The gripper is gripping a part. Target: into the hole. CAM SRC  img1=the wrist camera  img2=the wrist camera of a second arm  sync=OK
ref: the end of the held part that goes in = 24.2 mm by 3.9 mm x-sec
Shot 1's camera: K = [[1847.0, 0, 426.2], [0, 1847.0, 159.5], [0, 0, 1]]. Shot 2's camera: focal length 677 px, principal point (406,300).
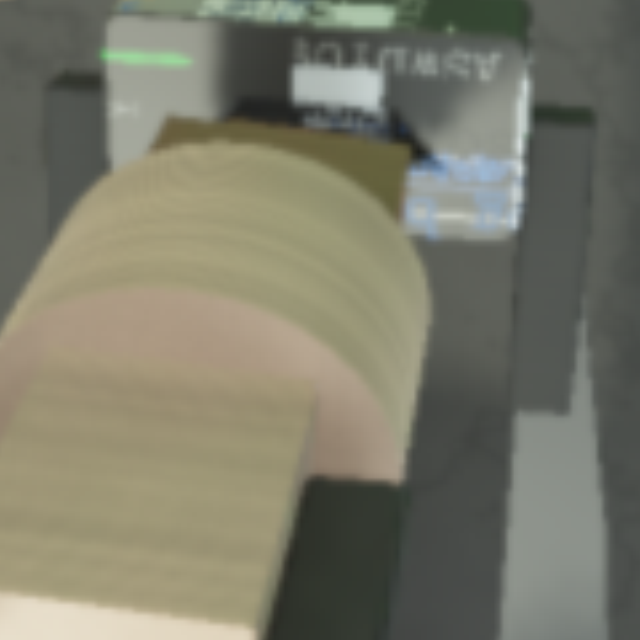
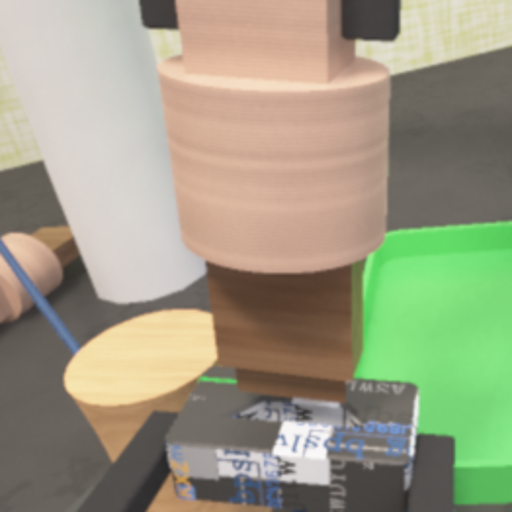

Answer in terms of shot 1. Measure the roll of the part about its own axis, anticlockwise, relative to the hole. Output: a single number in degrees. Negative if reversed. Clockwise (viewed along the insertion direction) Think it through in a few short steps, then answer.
Across its tip, its midline runs from (208,130) to (386,153)
Matched to the hole, that would run from (208,135) to (387,148)
So it's rolled about 4° clockwise
So: -4
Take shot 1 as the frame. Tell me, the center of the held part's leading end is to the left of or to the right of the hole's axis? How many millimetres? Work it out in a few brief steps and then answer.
Tip at (297,142), hole at (315,132)
Gap along the axis ≈ 4.5 mm
Pushed straight in, it lands at (302,127)
Its miss has a component of 13.8 px to the left
Scale that way ≈ 8.13 px/mm
Offset = 13.8 / 8.13 = 1.7 mm
So: left, 1.7 mm
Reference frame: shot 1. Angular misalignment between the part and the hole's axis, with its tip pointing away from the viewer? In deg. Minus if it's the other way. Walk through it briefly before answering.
If it were straight, the part would be seen about 26° from end-on
It's seen about 26° from end-on
Its back end leans 26 - 26 = 0°
So: 0
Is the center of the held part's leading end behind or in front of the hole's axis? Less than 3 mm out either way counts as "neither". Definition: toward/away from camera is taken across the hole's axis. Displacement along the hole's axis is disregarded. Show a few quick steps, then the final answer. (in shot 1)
Shot 1: tip at (297,142), hole at (315,132)
Shot 2: tip at (293,392), hole at (301,410)
Let g be the gap along the axis, d the offset away from shot 1's camera, and s the offset to the right in shot 1
s ≈ -1.7 mm
In shot 1 it looks 1.9 mm out along the axis: 0.43 g + 0.91 d + 0.01 s = 1.9
In shot 2 it looks 4.0 mm out along the axis: 0.77 g - 0.54 d - 0.33 s = 4.0
Solving: g = 4.5 mm, d = 0.0 mm
So: neither
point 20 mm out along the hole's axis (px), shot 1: (290,202)
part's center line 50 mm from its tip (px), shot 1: (219,352)
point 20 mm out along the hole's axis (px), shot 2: (297,334)
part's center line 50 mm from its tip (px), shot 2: (281,173)
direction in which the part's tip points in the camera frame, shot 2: [-0.04, 0.86, 0.50]
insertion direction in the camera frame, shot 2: [-0.04, 0.86, 0.50]
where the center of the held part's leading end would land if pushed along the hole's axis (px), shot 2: (294,408)
